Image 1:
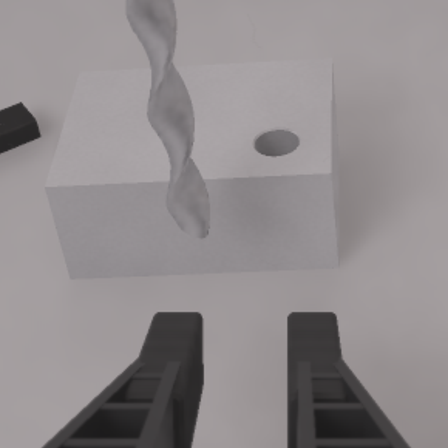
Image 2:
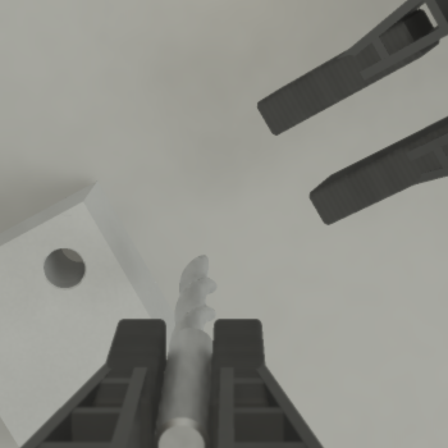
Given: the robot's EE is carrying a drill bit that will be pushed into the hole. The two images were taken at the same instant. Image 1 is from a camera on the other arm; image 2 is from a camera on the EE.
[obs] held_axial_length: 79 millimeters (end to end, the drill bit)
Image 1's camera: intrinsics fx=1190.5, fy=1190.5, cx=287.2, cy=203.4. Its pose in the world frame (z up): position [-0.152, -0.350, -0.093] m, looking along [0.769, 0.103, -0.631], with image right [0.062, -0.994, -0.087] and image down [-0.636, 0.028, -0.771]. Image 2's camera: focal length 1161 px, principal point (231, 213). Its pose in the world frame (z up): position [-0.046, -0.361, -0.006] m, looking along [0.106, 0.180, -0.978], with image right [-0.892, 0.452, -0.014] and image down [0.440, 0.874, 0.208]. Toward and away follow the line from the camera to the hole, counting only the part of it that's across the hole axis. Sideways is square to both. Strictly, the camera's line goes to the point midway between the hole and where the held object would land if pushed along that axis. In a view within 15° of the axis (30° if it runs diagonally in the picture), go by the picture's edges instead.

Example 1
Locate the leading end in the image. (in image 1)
(192, 227)
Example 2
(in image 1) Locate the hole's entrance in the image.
(276, 141)
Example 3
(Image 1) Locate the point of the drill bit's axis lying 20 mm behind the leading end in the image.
(172, 124)
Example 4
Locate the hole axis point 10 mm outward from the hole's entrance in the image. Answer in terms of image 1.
(271, 92)
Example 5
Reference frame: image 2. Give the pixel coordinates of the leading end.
(199, 271)
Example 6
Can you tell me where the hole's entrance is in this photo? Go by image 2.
(64, 268)
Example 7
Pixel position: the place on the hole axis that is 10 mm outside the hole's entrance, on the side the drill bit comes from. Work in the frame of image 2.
(55, 283)
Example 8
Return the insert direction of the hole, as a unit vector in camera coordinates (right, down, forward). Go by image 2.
[0.01, -0.21, 0.98]
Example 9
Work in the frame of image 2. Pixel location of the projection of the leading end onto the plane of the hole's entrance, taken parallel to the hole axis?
(199, 271)
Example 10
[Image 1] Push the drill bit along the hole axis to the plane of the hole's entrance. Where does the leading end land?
(192, 228)
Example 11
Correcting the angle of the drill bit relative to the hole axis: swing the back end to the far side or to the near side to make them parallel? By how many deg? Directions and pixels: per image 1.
1° to the far side
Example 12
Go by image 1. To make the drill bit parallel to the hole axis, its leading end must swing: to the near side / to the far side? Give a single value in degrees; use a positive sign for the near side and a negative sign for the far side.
+1
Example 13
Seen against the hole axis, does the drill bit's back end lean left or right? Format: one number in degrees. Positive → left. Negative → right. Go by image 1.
0
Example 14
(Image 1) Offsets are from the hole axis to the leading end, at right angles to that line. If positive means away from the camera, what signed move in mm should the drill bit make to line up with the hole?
+20 mm
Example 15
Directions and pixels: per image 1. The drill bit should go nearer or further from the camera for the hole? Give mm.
Further, 20 mm.
